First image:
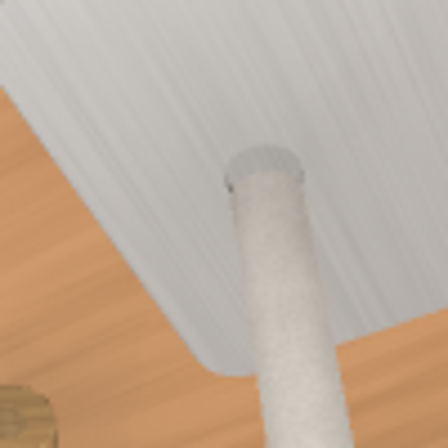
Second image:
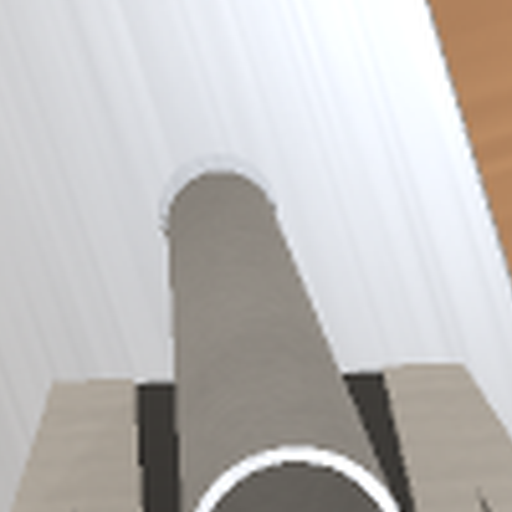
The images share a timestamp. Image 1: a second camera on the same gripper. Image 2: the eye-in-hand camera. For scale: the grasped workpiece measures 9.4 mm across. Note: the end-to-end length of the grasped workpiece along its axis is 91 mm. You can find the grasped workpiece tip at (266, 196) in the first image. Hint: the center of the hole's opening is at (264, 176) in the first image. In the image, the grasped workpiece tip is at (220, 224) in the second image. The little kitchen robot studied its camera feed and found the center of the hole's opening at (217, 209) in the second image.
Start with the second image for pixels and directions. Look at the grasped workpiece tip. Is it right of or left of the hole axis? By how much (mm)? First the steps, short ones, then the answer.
Tip at (220, 224), hole at (217, 209)
Gap along the axis ≈ 4.3 mm
Pushed straight in, it lands at (217, 209)
Its miss has a component of 0.0 px right
Scale that way ≈ 11.3 px/mm
Offset = 0.0 / 11.3 = 0.0 mm
=> 0.0 mm
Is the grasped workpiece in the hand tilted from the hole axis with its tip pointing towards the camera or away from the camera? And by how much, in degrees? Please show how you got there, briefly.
If it were straight, the grasped workpiece would be seen about 18° from end-on
It's seen about 9° from end-on
Its tail end leans 18 - 9 = 9° towards the camera, so its tip points away from the camera
=> away, 9°
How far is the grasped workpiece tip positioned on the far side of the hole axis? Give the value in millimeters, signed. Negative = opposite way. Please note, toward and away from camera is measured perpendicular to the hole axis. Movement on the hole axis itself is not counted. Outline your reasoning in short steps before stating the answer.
The second image: tip at (220, 224), hole at (217, 209)
The first image: tip at (266, 196), hole at (264, 176)
Let g be the gap along the axis, d the offset away from the second image's camera, and s the offset to the right in the second image
s ≈ 0.0 mm
In the second image it looks 1.3 mm out along the axis: 0.3 g + 0.95 d = 1.3
In the first image it looks 2.6 mm out along the axis: 0.62 g - 0.76 d + 0.17 s = 2.6
Solving: g = 4.2 mm, d = 0.0 mm
=> 0.0
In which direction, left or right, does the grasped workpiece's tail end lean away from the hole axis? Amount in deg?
0°
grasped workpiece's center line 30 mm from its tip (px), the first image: (301, 393)
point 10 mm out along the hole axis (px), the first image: (270, 225)
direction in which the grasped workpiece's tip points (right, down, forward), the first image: [-0.14, -0.84, 0.52]
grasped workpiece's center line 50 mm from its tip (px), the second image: (249, 349)
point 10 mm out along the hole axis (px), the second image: (225, 245)
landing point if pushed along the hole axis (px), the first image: (264, 175)
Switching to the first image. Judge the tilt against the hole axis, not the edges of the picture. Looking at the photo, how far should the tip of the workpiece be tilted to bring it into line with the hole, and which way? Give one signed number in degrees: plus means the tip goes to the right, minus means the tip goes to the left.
2°
